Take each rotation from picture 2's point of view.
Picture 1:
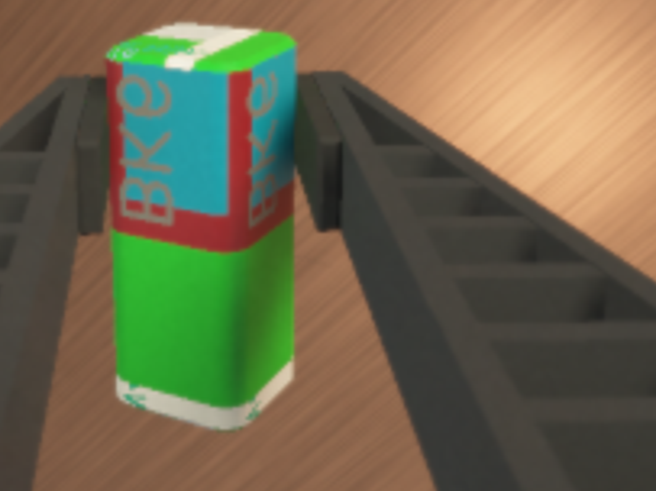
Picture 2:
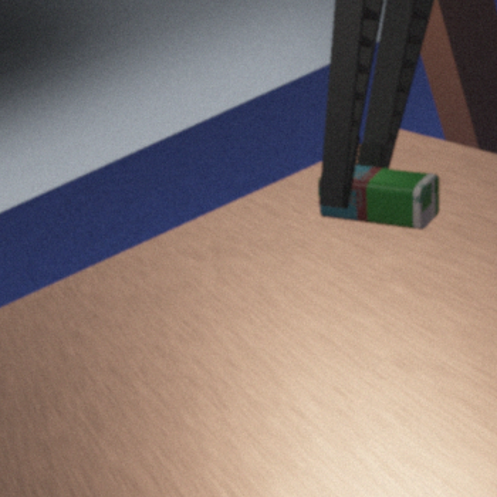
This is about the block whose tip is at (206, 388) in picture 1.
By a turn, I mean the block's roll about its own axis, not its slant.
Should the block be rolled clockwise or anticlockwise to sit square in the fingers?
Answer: Clockwise
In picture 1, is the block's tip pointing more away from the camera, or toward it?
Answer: Away
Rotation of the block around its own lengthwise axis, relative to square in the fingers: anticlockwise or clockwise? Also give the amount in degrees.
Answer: 30.1 degrees anticlockwise
